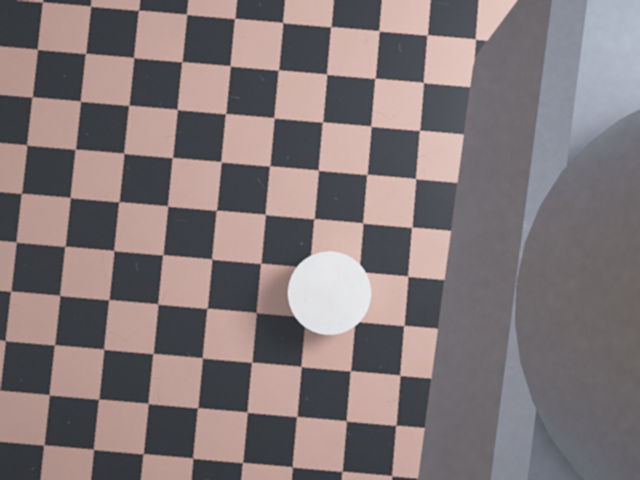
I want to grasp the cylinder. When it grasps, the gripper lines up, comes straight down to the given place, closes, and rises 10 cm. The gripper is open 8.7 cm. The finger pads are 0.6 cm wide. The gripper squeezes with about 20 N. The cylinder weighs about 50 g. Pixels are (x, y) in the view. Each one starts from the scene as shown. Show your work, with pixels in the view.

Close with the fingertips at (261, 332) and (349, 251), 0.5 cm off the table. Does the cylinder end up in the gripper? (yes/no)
Way in: clear.
The fingers overlap it by 1.6 cm from their tips.
Width at the pads: 5.3 cm
Once gripped, the pads press on it about 20° from head-on.
Weight: about 50 g
Center of mass: (329, 292), 1.1 cm horizontally from the middle of where it's gripped
The pads can hold that.
Answer: yes

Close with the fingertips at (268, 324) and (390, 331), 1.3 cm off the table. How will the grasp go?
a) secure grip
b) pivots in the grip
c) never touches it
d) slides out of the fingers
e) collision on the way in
Way in: clear.
The fingers overlap it by 0.8 cm from their tips.
They meet a corner or a slope.
That's too steep for friction to hold.
Answer: d
